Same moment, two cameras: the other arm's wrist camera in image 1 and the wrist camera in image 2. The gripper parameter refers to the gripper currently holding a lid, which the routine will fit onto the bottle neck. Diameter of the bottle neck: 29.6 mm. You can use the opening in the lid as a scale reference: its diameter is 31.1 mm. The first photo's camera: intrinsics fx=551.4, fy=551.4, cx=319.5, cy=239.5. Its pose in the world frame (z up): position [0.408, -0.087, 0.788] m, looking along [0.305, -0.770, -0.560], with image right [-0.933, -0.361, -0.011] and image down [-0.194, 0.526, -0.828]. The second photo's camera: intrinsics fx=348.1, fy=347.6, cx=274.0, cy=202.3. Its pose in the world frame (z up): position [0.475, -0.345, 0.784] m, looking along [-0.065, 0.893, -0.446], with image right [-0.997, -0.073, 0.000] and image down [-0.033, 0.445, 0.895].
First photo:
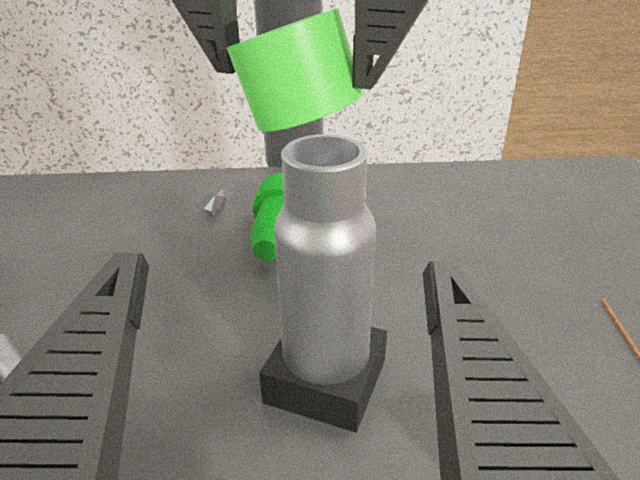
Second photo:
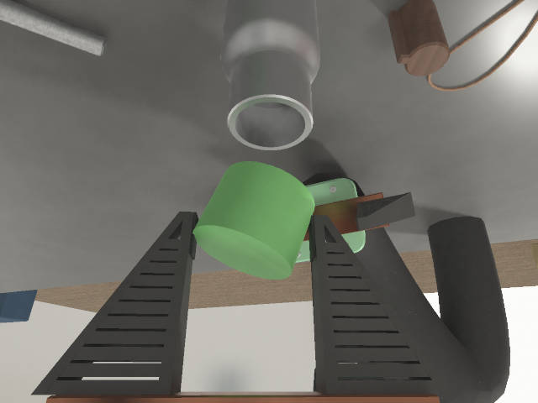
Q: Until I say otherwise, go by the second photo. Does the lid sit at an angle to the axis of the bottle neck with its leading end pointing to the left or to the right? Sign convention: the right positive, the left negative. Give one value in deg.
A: +20.2
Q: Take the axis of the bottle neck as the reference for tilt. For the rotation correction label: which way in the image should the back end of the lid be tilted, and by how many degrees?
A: Right, 20.2°
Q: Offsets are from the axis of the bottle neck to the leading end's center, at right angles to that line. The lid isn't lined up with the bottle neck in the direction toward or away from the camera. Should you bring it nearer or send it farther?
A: Nearer
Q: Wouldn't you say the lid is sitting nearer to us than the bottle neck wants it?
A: No
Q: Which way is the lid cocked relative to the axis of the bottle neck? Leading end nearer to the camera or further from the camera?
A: Further
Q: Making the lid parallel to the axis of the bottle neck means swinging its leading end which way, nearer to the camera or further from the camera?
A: Nearer
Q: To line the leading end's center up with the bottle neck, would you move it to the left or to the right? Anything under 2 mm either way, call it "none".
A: none
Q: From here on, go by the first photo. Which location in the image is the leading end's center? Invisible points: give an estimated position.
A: [310, 111]
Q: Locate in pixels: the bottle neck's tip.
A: [324, 150]
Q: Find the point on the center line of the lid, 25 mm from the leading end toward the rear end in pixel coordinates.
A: [282, 27]
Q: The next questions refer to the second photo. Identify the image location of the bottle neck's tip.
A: [270, 126]
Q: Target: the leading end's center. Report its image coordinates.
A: [268, 193]
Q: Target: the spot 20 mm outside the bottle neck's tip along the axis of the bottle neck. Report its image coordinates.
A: [269, 176]
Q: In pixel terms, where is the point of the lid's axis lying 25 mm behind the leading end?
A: [241, 254]
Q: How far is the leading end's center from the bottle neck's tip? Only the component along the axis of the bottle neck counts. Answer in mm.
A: 19 mm
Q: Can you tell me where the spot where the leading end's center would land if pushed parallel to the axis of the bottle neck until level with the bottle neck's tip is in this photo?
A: [269, 148]
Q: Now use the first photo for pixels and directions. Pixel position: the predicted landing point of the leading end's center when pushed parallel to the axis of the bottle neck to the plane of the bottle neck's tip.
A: [311, 167]
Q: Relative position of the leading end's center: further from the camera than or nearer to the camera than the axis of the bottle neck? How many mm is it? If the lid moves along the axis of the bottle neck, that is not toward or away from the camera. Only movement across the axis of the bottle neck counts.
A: Nearer, 12 mm
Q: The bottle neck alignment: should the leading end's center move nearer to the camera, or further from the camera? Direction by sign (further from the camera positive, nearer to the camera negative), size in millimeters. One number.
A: +12
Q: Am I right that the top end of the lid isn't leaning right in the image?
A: Yes
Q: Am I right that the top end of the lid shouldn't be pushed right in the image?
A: No
